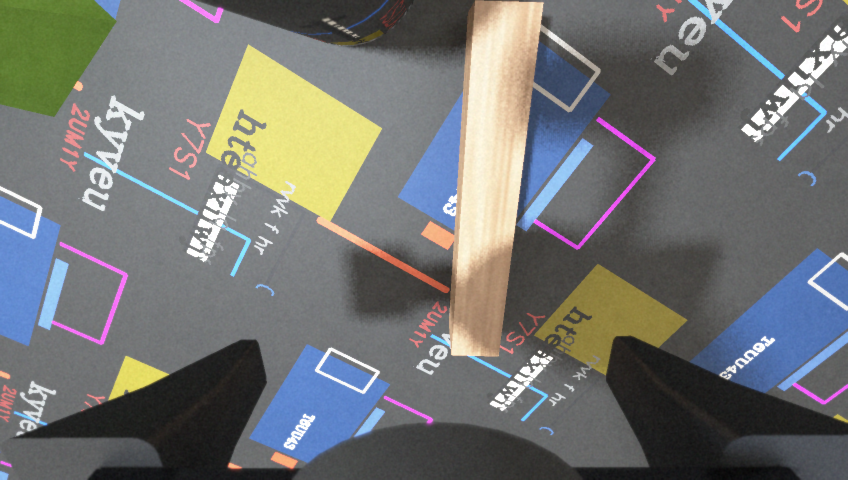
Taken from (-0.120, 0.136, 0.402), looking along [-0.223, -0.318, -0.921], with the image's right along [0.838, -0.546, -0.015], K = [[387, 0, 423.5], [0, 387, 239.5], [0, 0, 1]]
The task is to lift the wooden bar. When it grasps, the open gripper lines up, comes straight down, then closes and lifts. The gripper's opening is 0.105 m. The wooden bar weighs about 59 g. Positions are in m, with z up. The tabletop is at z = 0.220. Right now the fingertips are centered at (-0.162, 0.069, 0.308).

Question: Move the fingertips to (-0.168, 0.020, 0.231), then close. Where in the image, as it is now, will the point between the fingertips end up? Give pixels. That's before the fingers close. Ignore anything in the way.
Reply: (472, 330)

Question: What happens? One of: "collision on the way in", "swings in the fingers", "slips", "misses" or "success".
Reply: success

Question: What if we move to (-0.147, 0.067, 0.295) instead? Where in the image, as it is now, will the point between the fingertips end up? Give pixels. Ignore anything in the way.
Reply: (475, 317)

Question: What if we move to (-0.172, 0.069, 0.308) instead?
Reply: (406, 373)
